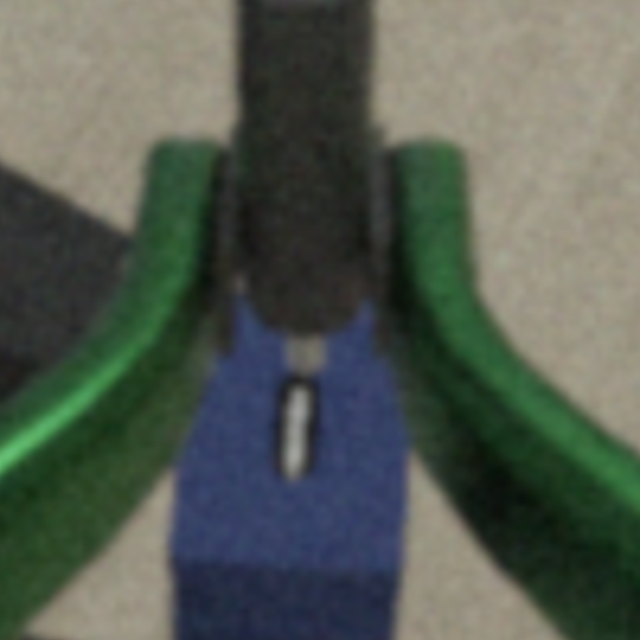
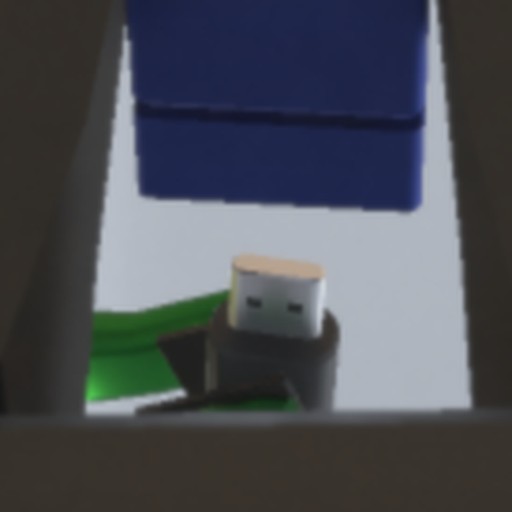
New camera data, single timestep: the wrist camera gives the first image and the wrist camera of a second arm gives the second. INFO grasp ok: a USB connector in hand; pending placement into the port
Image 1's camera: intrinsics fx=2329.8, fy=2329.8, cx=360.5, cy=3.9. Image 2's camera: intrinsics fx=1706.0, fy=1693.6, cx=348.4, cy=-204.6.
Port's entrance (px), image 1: (296, 424)
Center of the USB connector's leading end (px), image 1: (306, 320)
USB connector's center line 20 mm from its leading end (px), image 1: (306, 148)
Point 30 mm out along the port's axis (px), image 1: (308, 167)
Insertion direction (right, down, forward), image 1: [-0.05, 0.67, 0.74]
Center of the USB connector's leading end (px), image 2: (278, 266)
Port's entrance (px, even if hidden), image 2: (288, 137)
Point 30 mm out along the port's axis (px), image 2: (290, 395)
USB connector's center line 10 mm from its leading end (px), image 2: (272, 351)
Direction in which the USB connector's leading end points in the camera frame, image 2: [0.07, -0.89, -0.45]
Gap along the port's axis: 14.7 mm
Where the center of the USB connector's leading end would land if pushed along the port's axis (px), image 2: (276, 133)
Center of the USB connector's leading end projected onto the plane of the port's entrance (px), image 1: (300, 436)
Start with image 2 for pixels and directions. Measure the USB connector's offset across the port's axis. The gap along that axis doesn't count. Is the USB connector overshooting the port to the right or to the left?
left
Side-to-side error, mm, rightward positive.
-0.9 mm
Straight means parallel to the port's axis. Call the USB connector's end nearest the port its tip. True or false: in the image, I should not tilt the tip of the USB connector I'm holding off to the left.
False
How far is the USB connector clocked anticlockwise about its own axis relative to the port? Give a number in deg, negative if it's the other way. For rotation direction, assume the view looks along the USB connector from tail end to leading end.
2.7
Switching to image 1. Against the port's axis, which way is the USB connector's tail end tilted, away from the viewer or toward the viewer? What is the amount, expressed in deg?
Toward, 3.4°
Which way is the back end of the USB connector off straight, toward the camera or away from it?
Toward the camera, by 3.4°.
